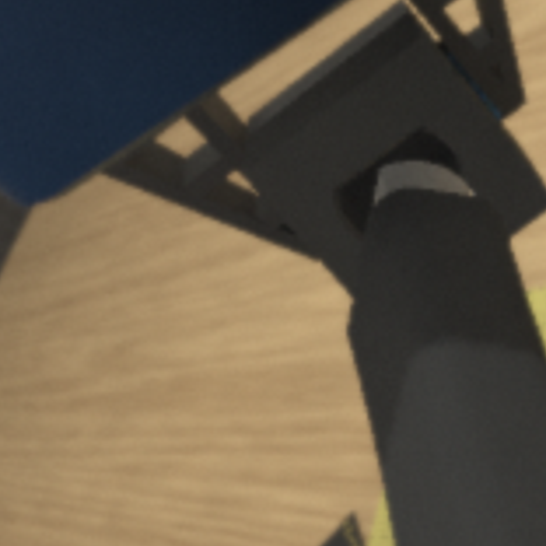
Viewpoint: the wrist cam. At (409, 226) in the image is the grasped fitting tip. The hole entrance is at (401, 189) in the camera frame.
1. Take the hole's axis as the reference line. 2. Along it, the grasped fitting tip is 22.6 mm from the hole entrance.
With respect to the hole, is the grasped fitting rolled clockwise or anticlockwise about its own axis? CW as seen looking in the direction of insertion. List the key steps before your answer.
Across its tip, its midline runs from (356, 218) to (462, 234)
Matched to the hole, that would run from (376, 187) to (442, 264)
So it's rolled about 42° anticlockwise
So: Anticlockwise

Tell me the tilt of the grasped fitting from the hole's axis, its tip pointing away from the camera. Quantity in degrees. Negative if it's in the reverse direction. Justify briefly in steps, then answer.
If it were straight, the grasped fitting would be seen about 26° from end-on
It's seen about 26° from end-on
Its tail end leans 26 - 26 = 0°
So: 0

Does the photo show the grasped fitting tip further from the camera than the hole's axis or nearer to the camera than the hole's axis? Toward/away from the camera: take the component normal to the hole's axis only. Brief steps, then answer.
Tip at (409, 226), hole at (401, 189)
Gap along the axis ≈ 22.6 mm
Pushed straight in, it lands at (389, 155)
Its miss has a component of 36.0 px nearer to the camera
Scale that way ≈ 6.89 px/mm
Offset = 36.0 / 6.89 = 5.2 mm
So: Nearer
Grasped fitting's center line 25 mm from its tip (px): (442, 343)
